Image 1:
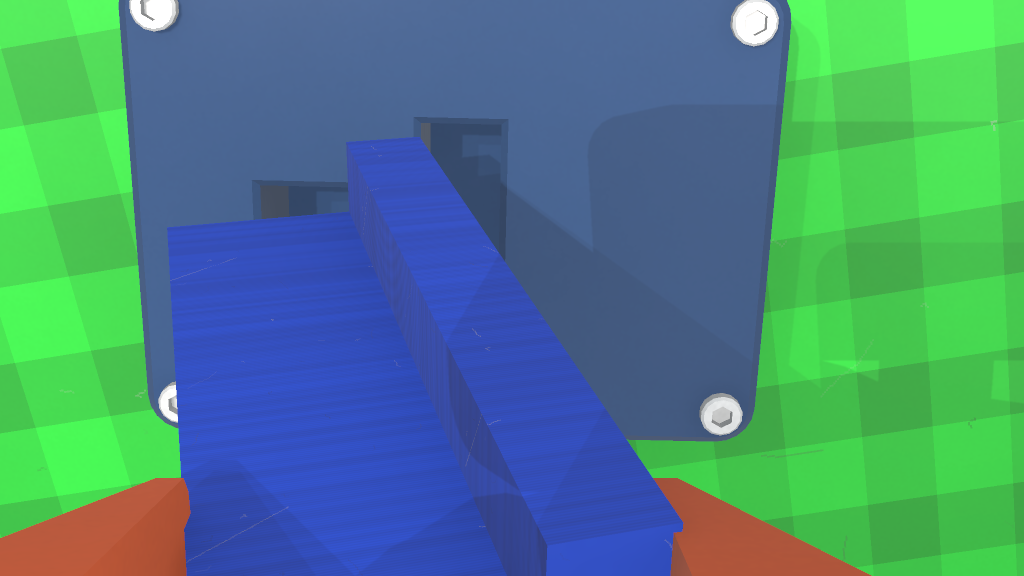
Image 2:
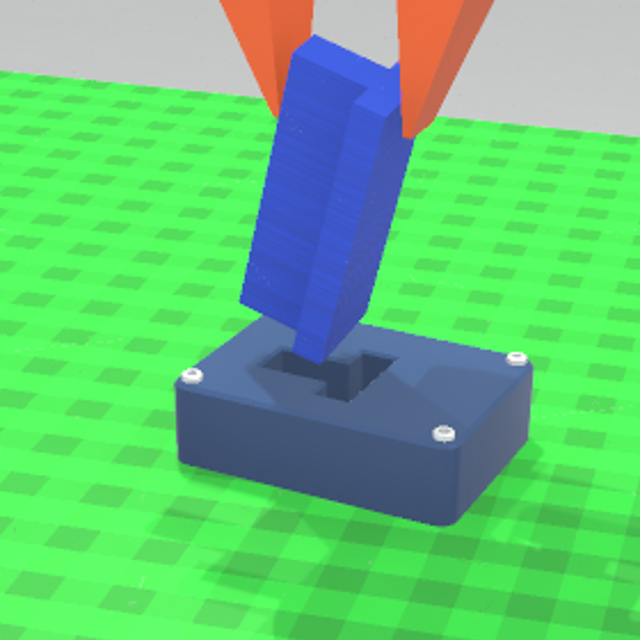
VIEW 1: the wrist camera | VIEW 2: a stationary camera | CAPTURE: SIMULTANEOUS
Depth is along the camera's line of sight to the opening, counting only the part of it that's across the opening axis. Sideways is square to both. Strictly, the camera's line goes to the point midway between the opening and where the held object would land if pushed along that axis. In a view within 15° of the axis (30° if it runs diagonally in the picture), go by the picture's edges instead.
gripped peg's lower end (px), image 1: (300, 263)
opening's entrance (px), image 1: (380, 241)
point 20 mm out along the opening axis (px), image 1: (362, 282)
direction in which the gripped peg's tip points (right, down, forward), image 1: [-0.28, -0.42, 0.86]
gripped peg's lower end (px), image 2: (296, 315)
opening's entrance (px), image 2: (321, 367)
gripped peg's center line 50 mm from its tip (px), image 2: (330, 174)
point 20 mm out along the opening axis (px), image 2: (321, 305)
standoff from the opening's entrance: 15 mm
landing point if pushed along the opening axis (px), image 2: (296, 360)
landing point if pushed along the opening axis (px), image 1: (318, 234)
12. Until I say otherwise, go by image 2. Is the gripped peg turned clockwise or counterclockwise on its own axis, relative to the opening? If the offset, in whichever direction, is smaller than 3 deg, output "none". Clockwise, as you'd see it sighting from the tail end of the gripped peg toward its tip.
none
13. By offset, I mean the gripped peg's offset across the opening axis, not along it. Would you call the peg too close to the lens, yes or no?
No
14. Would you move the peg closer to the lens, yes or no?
Yes
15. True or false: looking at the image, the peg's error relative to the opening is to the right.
False
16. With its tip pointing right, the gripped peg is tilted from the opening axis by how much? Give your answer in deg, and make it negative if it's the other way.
-11
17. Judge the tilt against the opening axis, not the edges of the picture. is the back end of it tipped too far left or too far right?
right
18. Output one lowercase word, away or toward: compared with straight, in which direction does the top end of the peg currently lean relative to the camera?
toward
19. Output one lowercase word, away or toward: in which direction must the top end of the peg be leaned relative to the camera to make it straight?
away
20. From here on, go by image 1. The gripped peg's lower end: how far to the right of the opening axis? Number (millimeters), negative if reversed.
-8
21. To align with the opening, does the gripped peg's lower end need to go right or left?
right
